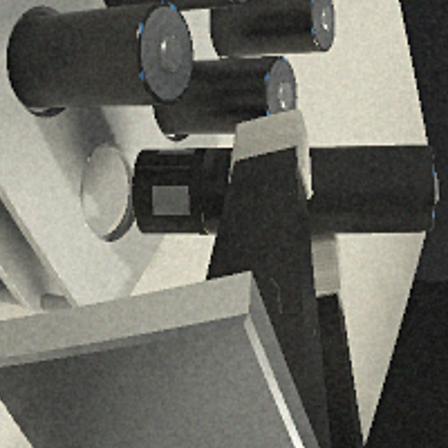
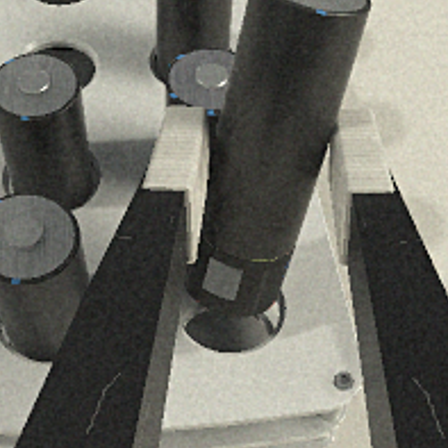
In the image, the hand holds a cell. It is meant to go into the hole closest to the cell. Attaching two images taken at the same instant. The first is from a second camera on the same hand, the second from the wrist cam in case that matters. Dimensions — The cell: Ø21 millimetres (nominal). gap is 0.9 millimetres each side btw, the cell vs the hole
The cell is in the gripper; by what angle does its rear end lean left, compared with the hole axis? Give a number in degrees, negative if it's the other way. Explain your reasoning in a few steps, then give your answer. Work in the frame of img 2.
Tip at (230, 283)
50 mm back along its center line: (286, 87)
If it were straight, that would be at (243, 137)
The difference has a component of 39.4 px right
At about 5.81 px/mm, that's 39.4 / 5.81 = 6.8 mm
Its rear end leans asin(6.8 / 50) = 8° that way, so its tip points left
Answer: -8
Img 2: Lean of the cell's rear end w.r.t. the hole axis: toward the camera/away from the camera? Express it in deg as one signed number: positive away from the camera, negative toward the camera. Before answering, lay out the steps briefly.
Tip at (230, 283)
50 mm back along its center line: (286, 87)
If it were straight, that would be at (243, 137)
The difference has a component of 64.2 px away from the camera
At about 4.26 px/mm, that's 64.2 / 4.26 = 15.1 mm
Its rear end leans asin(15.1 / 50) = 18° that way, so its tip points toward the camera
Answer: 18
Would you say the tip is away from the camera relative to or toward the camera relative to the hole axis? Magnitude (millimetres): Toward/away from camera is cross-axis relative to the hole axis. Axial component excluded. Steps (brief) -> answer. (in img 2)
Img 2: tip at (230, 283), hole at (228, 305)
Img 1: tip at (143, 191), hole at (111, 191)
Let g be the gap along the axis, d the offset away from img 2's camera, and s the offset to the right in img 2
s ≈ -0.1 mm
In img 2 it looks 4.9 mm out along the axis: 0.46 g + 0.89 d = 4.9
In img 1 it looks 7.7 mm out along the axis: 0.79 g + 0.51 d + 0.32 s = 7.7
Solving: g = 9.4 mm, d = 0.7 mm
Answer: Away, 0.7 mm
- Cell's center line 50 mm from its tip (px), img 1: (347, 189)
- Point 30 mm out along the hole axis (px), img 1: (214, 196)
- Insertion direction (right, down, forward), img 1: [-0.92, 0.01, 0.39]
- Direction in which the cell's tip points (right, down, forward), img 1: [-1.00, 0.02, 0.06]
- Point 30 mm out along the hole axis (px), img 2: (235, 235)
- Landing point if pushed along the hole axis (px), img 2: (228, 302)
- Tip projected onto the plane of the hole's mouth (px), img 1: (113, 190)
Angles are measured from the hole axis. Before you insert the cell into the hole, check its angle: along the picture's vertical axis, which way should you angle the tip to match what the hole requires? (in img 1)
Up
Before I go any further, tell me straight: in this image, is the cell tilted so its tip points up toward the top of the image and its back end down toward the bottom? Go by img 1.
No
